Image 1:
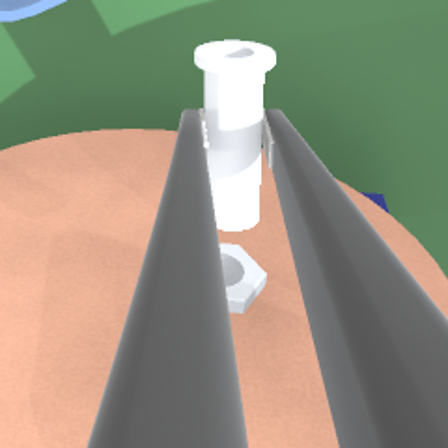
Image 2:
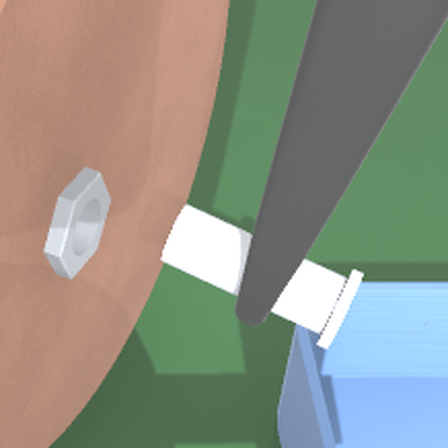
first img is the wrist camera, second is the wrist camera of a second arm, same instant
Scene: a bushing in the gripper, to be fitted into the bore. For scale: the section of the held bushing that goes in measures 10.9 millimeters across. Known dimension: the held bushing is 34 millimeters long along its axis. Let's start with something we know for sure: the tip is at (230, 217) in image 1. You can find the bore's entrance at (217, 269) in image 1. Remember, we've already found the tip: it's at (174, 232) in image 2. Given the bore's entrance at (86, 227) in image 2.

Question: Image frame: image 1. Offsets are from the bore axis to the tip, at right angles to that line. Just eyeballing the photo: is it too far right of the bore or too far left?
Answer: It's too far right.
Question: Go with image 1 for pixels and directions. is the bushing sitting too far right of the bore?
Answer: yes
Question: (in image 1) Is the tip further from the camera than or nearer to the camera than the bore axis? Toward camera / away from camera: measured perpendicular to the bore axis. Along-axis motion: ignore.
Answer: Nearer
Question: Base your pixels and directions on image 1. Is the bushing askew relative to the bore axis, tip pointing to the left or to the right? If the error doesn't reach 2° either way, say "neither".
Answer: Right
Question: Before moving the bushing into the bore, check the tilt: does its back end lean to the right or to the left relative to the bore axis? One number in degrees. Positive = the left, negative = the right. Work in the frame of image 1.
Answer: 6
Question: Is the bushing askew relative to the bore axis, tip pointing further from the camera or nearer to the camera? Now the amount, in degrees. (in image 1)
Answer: 10° nearer
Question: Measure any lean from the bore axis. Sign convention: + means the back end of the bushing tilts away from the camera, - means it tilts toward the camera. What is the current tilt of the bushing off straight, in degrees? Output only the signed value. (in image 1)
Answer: +10
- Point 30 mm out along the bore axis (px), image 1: (234, 147)
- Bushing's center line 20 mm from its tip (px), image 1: (232, 121)
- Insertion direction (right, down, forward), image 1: [-0.08, 0.87, 0.48]
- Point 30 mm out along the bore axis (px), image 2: (233, 280)
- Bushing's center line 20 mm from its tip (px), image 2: (275, 279)
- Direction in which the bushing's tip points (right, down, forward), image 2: [-0.90, -0.43, 0.07]
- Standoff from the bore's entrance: 17.6 mm
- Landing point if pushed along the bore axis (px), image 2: (87, 201)
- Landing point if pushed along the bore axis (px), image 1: (219, 288)
